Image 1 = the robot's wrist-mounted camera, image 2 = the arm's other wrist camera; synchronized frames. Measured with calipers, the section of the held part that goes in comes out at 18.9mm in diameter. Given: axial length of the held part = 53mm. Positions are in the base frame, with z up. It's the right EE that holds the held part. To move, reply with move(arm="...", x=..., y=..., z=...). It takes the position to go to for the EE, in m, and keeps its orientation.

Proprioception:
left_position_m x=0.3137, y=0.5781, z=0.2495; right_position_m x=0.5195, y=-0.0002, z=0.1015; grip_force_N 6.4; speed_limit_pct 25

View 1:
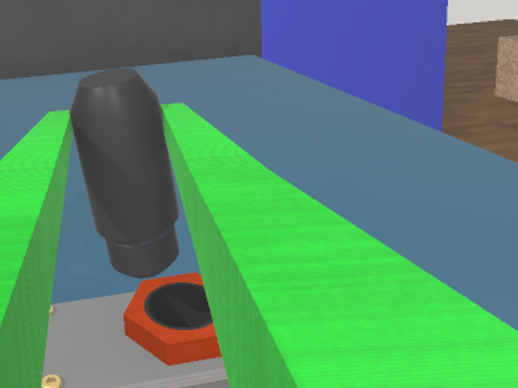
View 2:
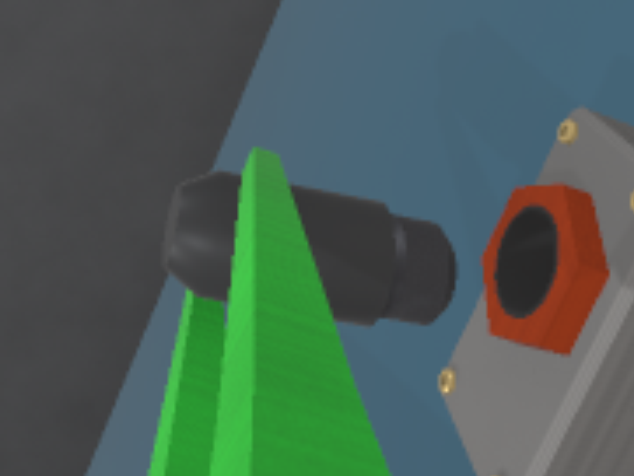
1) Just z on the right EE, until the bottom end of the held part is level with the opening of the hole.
move(arm="right", x=0.5195, y=-0.0002, z=0.0885)
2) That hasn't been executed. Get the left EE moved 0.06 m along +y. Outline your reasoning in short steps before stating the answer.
Now at x=0.3137, y=0.5781, z=0.2495
Move by x=0.0000, y=0.0600, z=0.0000
x: 0.3137 + 0.0000 = 0.3137
y: 0.5781 + 0.0600 = 0.6381
z: 0.2495 + 0.0000 = 0.2495
So: move(arm="left", x=0.3137, y=0.6381, z=0.2495)
